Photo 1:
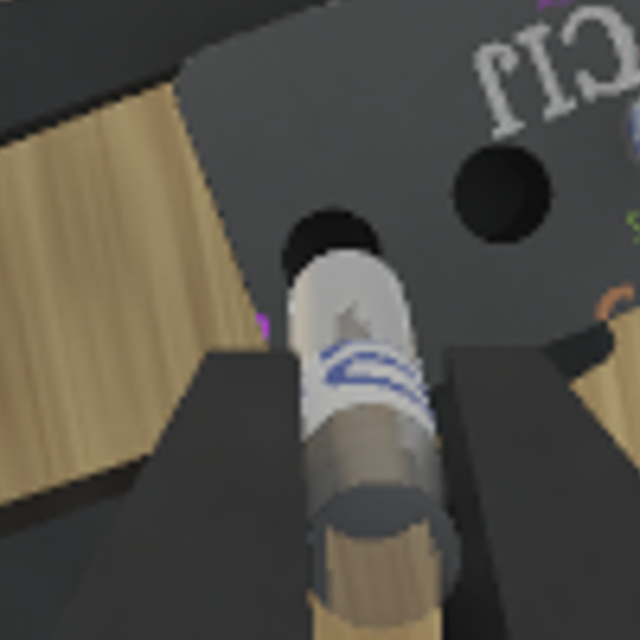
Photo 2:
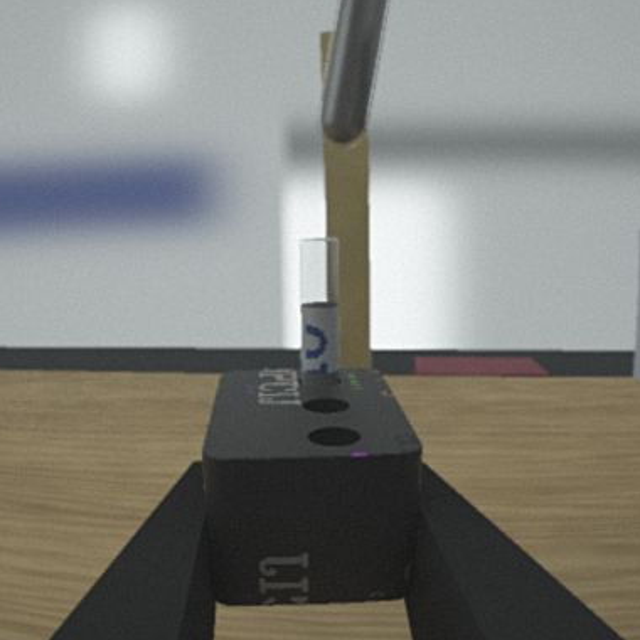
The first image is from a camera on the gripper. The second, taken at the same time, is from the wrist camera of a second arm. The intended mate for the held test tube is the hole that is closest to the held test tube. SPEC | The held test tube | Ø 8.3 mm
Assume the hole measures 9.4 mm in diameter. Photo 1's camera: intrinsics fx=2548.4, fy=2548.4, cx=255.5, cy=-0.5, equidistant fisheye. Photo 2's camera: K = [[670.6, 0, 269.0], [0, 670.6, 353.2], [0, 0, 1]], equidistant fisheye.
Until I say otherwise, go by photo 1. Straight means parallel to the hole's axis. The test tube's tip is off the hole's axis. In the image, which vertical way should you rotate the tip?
Down
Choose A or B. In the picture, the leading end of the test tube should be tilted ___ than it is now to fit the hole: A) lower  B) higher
A
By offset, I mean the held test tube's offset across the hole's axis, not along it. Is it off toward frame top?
No
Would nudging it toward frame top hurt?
No
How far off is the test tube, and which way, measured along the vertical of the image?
1.2 mm toward the bottom
